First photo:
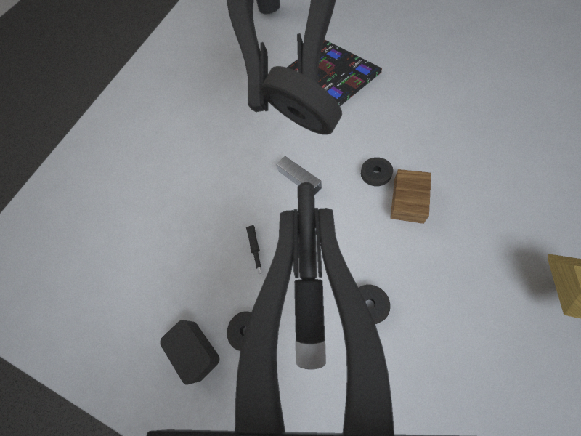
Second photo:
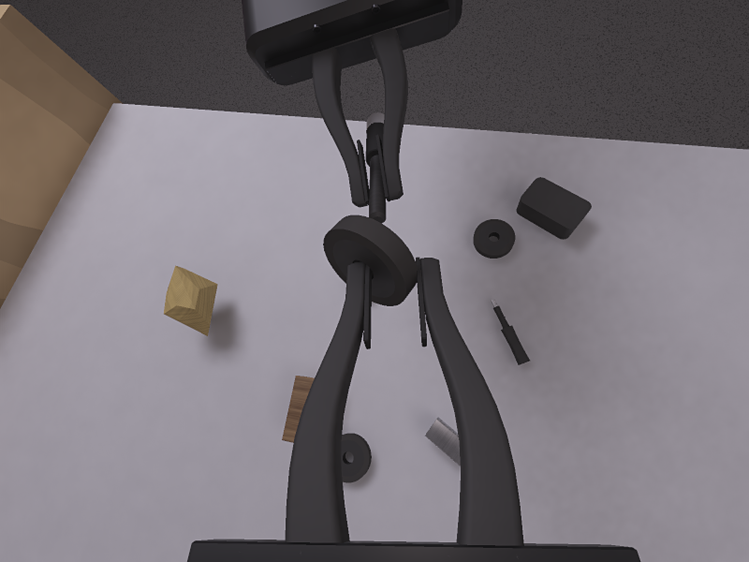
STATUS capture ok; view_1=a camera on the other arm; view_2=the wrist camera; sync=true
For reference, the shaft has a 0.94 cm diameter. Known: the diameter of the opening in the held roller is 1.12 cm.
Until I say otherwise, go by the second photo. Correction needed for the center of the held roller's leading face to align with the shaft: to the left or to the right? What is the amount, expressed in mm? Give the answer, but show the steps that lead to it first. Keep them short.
Leading end at (376, 254), shaft at (377, 220)
Gap along the axis ≈ 34.7 mm
Pushed straight on, it lands at (376, 200)
Its miss has a component of 0.6 px to the left
Scale that way ≈ 1.95 px/mm
Offset = 0.6 / 1.95 = 0.3 mm
Answer: 0.3 mm right

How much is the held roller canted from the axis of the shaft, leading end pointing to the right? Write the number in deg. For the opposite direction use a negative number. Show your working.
Leading end at (376, 254)
10 mm back along its center line: (363, 269)
If it were straight, that would be at (376, 273)
The difference has a component of 13.3 px to the left
At about 2.37 px/mm, that's 13.3 / 2.37 = 5.6 mm
Its back end leans asin(5.6 / 10) = 34° that way, so its leading end points to the right
Answer: 34

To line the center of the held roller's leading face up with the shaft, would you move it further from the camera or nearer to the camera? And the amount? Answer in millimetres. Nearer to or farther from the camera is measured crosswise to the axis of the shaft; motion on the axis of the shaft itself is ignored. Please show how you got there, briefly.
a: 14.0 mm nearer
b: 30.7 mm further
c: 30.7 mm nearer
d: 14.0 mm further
The second photo: leading end at (376, 254), shaft at (377, 220)
The first photo: leading end at (296, 112), shaft at (305, 183)
Let g be the gap along the axis, d the offset away from the second photo's camera, and s the offset to the right in the second photo
s ≈ -0.3 mm
In the second photo it looks 14.8 mm out along the axis: 0.71 g + 0.71 d = 14.8
In the first photo it looks 37.0 mm out along the axis: 0.96 g - 0.25 d - 0.08 s = 37.0
Solving: g = 34.9 mm, d = -14.0 mm
Answer: d
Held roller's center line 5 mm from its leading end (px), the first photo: (301, 104)
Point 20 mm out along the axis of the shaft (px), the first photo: (304, 149)
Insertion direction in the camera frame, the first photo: [0.02, 0.99, -0.14]
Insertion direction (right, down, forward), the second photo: [0.01, -0.82, 0.58]
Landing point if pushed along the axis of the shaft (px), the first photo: (297, 177)

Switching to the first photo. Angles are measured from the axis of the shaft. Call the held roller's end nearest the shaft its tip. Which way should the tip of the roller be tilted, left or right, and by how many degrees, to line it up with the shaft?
Right, 32 degrees

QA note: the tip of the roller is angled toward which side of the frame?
Left
